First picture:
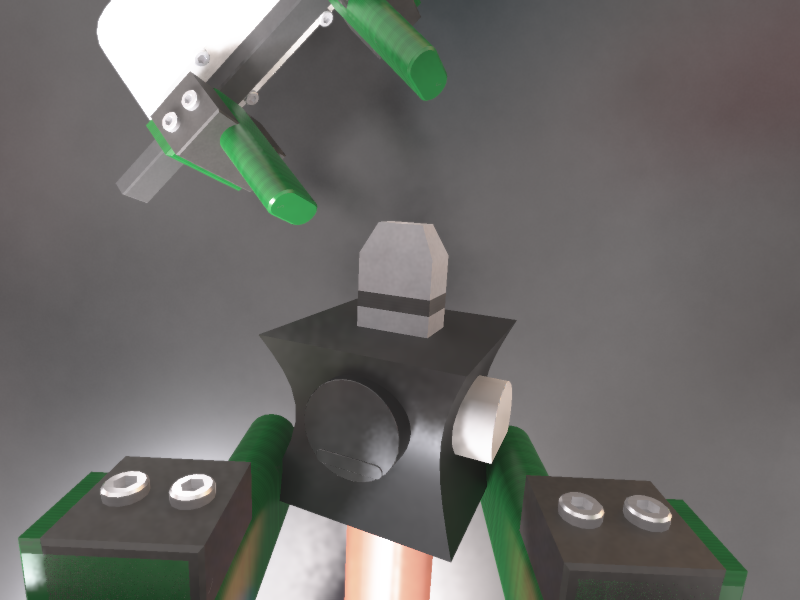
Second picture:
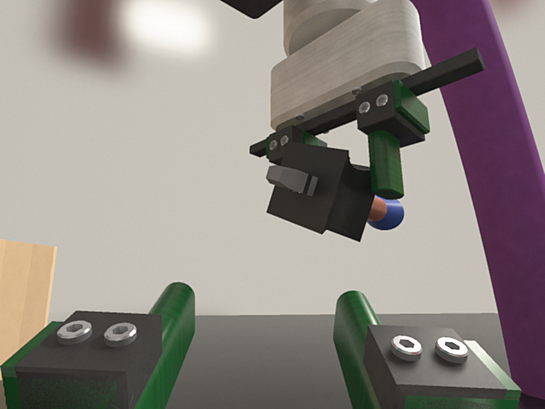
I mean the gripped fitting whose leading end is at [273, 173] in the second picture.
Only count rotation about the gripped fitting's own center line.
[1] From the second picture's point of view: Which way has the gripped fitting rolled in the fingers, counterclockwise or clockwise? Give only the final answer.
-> Clockwise
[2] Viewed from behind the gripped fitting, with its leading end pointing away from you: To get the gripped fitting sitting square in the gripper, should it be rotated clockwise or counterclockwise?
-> Clockwise
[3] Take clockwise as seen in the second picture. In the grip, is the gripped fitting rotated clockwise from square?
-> Yes
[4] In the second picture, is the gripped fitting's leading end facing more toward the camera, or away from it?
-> Toward
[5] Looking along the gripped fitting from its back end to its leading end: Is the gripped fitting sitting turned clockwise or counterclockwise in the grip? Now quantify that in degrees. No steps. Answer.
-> Counterclockwise, 24°
